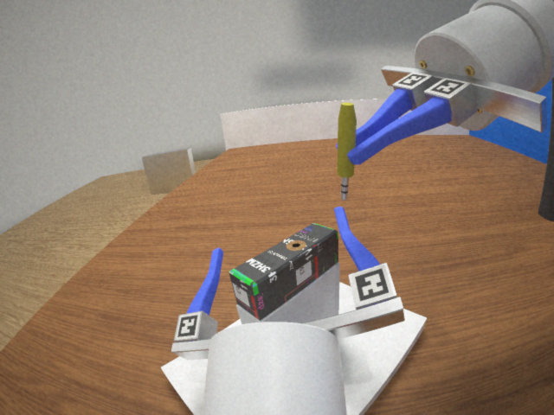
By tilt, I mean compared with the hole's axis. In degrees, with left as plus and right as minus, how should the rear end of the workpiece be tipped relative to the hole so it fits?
+3°
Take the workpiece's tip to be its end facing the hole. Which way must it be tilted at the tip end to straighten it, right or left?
right
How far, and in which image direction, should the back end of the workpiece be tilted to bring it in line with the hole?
3° to the left
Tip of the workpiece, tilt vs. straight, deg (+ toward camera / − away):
-13°
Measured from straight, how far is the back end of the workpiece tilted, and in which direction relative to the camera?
13°, toward the camera
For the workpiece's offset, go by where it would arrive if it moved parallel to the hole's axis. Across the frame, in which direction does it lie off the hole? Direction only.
right
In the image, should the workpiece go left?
Yes
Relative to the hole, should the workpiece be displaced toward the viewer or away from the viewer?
Toward the viewer
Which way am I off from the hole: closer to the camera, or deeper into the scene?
Deeper into the scene.
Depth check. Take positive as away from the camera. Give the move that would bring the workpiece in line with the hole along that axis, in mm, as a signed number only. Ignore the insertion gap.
-9.0
